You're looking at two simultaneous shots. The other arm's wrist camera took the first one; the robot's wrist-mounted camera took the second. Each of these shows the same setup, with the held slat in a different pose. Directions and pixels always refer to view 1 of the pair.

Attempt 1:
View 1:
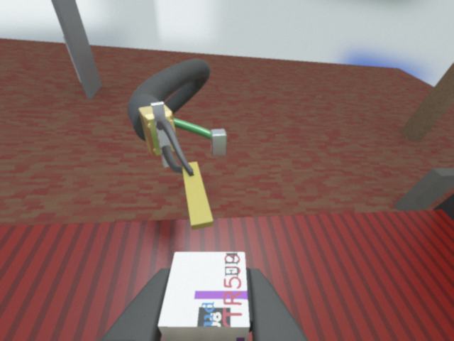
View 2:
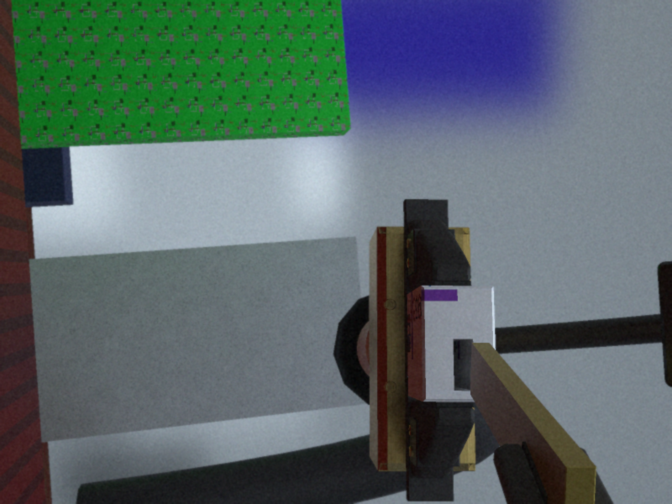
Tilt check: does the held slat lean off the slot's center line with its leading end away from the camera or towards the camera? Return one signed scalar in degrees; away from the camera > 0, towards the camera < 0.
-5
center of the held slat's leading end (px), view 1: [202, 225]
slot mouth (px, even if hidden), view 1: [198, 262]
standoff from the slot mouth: 28 mm

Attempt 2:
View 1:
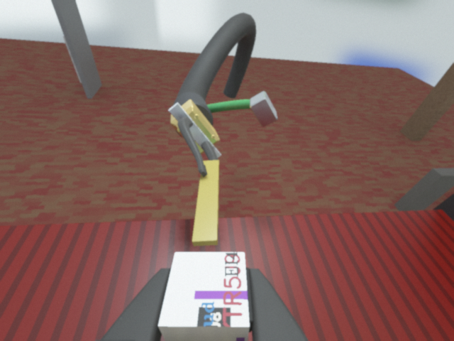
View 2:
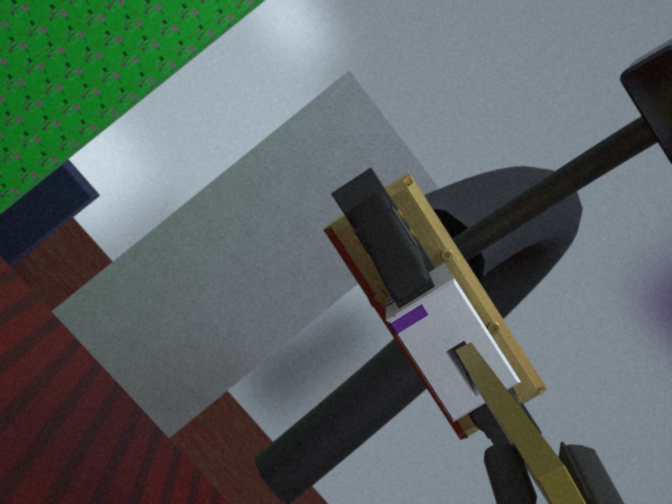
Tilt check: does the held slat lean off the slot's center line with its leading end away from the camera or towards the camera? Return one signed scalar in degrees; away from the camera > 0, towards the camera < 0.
3
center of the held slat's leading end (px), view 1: [204, 243]
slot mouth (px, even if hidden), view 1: [198, 262]
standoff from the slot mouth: 11 mm

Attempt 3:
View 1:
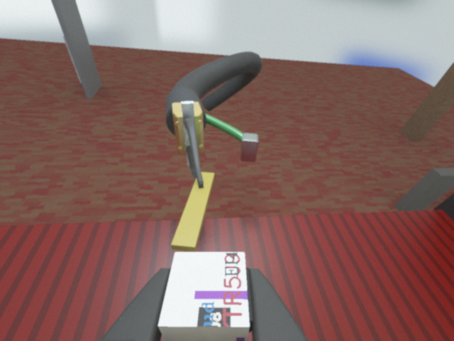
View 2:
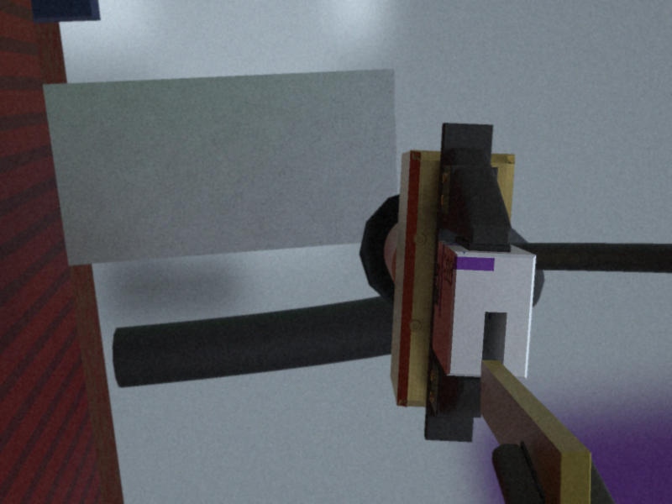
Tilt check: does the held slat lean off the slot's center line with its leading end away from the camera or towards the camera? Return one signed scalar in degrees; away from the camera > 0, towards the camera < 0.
-2
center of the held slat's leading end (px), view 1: [183, 248]
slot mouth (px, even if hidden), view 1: [198, 262]
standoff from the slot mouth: 11 mm
